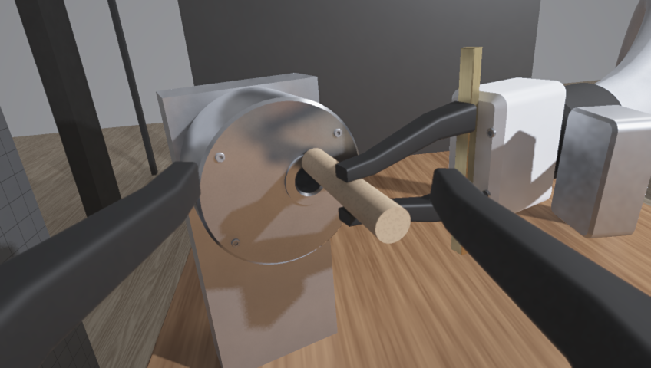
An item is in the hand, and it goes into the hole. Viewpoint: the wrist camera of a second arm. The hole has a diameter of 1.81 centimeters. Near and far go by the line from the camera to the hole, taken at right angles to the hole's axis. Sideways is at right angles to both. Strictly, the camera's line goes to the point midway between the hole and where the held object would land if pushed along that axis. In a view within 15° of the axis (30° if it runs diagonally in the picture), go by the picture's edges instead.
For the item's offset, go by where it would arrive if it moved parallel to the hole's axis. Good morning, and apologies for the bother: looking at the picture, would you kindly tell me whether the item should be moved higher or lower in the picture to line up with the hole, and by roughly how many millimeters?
Lower, by 10.3 mm
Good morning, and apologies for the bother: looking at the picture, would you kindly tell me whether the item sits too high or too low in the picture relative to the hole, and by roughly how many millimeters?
Too high, by 10.3 mm
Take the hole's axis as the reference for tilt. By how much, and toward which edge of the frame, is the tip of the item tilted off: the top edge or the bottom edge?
4° toward the top edge
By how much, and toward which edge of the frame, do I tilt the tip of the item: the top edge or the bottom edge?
4° toward the bottom edge
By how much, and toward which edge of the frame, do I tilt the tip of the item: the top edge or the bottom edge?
4° toward the bottom edge
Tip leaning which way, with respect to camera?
Away from the camera.
